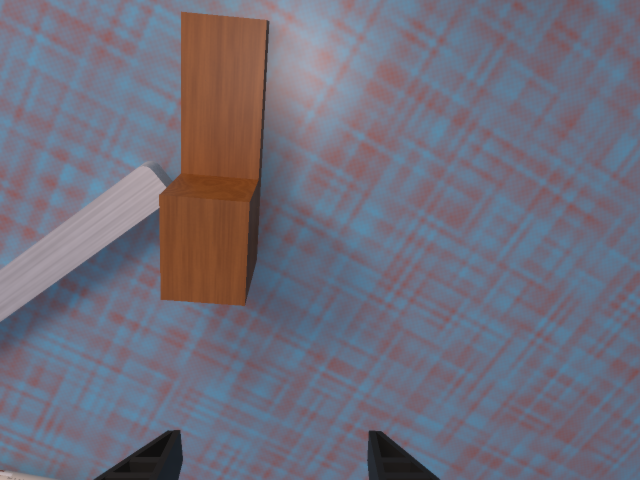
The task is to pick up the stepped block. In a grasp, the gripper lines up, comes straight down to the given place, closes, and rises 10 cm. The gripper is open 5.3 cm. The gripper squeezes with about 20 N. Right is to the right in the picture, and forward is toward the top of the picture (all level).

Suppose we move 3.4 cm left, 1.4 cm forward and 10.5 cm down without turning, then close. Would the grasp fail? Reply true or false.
false

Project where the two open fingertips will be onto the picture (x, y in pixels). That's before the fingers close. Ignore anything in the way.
[158, 261] and [273, 261]
